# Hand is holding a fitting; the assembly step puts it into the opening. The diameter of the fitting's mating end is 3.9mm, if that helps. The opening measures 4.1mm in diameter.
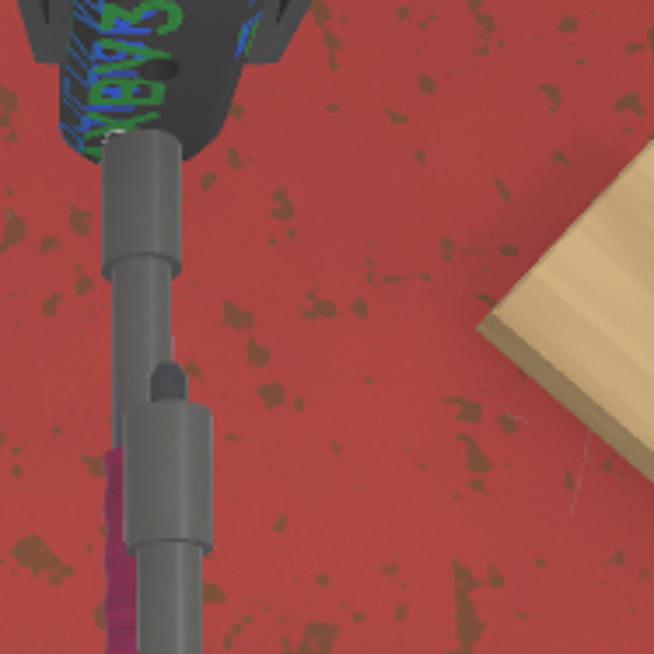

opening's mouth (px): [159, 69]
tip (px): [167, 366]
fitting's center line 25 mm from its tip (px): [170, 624]
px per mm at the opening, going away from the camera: 6.0
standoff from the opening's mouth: 27 mm
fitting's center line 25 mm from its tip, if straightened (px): [170, 624]

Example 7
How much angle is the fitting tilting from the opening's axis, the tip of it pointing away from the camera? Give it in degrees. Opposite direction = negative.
0.0

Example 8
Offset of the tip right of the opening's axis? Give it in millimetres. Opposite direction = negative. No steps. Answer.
1

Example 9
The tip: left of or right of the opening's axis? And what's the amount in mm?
right, 1 mm

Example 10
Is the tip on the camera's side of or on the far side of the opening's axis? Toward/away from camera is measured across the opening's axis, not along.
far side

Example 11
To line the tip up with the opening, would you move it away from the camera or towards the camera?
towards
